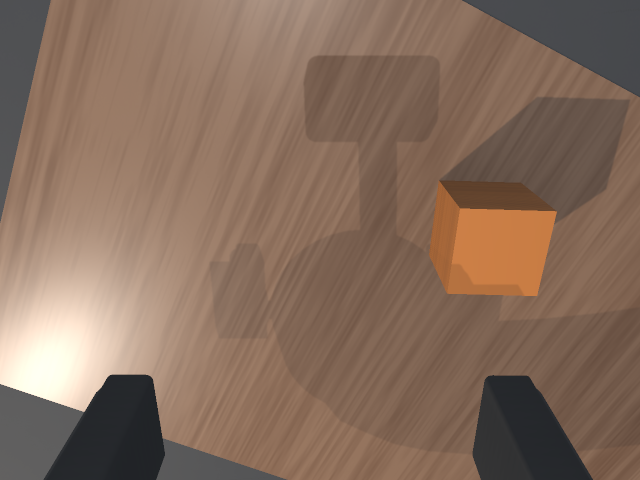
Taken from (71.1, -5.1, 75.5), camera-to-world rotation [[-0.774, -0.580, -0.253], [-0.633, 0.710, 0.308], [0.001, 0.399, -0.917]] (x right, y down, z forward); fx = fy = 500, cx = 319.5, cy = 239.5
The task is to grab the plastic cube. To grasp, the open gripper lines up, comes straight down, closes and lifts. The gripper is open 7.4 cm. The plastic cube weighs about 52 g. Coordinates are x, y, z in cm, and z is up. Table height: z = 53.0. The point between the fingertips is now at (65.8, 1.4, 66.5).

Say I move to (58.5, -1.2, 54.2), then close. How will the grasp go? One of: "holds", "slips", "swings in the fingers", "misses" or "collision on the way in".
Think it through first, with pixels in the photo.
Open fingertips: (393, 274) and (548, 274)
Their height above the table: 1.2 cm
Way in: clear.
The fingers overlap it by 2.7 cm from their tips.
Width at the pads: 3.8 cm
Once gripped, the pads press on it head-on.
Weight: about 52 g
Center of mass: (485, 235), 1.8 cm horizontally from the middle of where it's gripped
The pads can hold that.
Answer: holds

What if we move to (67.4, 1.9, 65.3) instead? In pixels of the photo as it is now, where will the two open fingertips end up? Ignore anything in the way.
(107, 363) and (403, 363)

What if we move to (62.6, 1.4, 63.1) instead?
(279, 389) and (517, 389)

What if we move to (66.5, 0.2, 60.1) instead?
(214, 248) and (432, 249)
